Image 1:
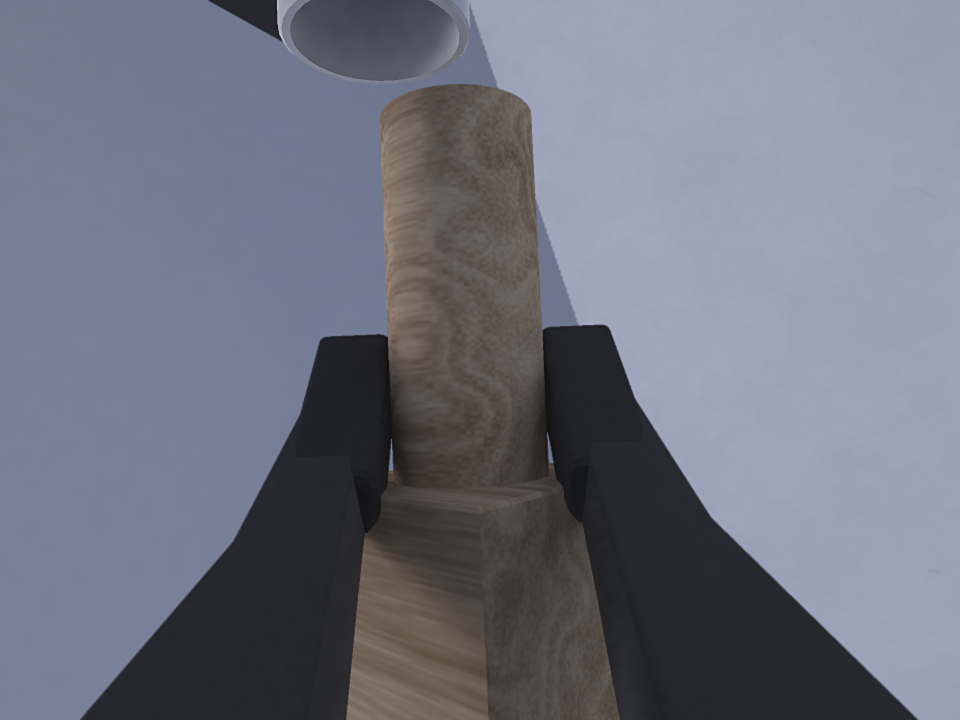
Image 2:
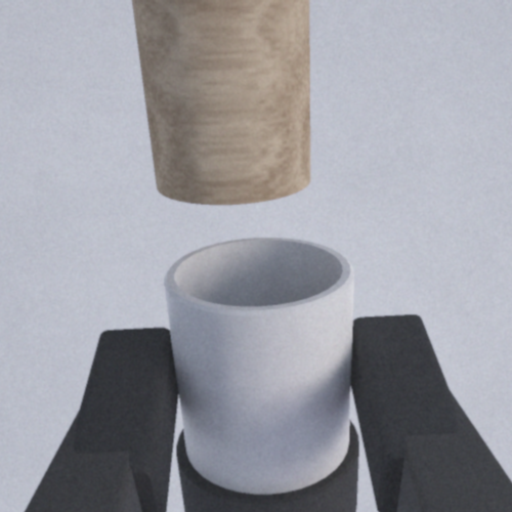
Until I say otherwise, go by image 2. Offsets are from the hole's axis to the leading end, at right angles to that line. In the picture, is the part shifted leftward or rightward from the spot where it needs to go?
It's shifted leftward.

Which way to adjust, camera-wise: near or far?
Near.
